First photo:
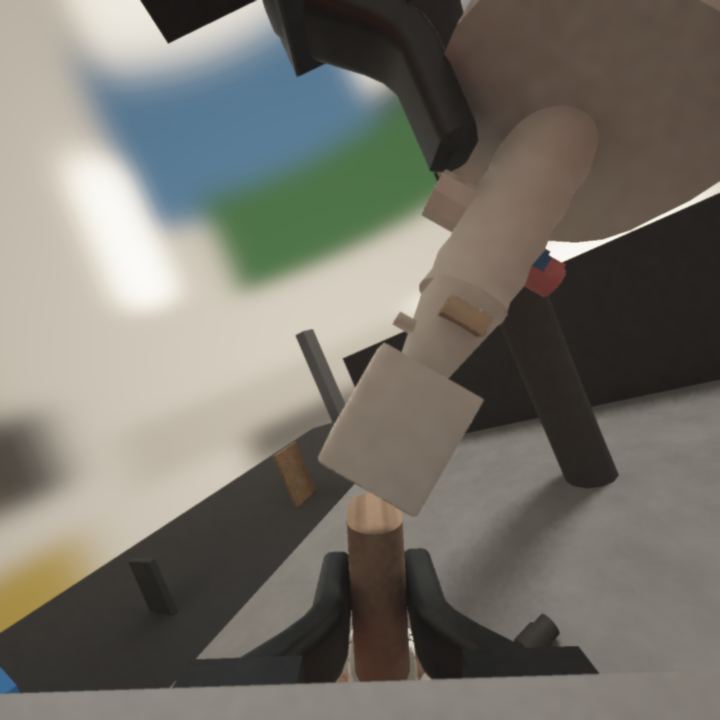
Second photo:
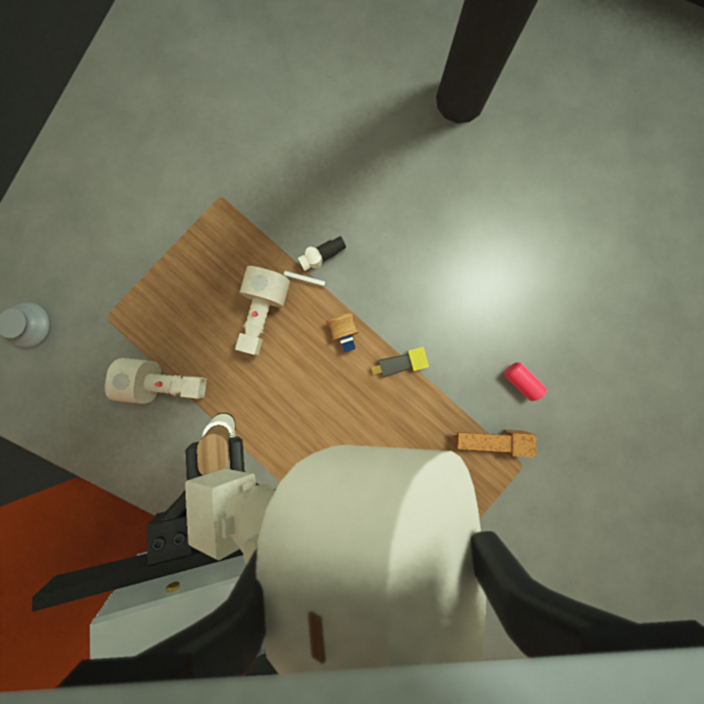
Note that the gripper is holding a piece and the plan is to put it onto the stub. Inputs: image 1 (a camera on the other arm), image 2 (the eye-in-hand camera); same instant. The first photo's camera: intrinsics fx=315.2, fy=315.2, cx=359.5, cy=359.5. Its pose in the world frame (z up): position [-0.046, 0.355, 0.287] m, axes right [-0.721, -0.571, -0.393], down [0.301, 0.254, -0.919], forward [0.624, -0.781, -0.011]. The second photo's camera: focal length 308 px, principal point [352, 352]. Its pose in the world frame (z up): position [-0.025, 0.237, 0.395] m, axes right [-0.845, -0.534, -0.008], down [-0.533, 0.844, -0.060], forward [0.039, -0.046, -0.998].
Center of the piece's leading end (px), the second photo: [208, 504]
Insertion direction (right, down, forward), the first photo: [0.05, 1.00, 0.02]
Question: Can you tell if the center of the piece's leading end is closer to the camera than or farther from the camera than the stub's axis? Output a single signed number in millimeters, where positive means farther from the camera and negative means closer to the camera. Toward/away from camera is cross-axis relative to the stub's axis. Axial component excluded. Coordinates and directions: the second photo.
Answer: 14.8
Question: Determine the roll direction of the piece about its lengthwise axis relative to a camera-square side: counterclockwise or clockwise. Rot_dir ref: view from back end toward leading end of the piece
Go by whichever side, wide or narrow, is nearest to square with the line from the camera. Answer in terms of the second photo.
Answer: Counterclockwise
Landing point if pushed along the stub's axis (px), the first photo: [370, 552]
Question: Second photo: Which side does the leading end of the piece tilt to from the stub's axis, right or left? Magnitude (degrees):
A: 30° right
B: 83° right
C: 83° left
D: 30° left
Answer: D
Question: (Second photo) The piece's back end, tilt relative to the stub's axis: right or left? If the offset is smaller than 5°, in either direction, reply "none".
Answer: Right
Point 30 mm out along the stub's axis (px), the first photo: [367, 382]
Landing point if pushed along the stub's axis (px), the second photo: [212, 491]
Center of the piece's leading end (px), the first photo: [366, 464]
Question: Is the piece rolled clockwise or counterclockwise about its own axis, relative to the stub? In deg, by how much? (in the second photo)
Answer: 0°
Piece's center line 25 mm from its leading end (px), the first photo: [433, 346]
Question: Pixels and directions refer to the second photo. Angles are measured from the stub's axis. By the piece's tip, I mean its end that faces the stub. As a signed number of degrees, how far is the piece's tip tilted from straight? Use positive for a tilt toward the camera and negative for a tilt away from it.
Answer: -14°
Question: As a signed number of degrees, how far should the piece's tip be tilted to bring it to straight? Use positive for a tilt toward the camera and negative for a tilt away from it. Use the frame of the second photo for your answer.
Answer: +14°
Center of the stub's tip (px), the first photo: [374, 510]
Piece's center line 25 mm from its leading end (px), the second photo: [244, 516]
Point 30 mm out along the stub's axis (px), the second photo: [205, 474]
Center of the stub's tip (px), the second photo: [212, 455]
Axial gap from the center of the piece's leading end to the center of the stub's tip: 16.4 mm
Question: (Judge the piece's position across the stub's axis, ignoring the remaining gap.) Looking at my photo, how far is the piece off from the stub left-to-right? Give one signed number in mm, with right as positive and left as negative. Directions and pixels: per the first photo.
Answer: -1.1 mm
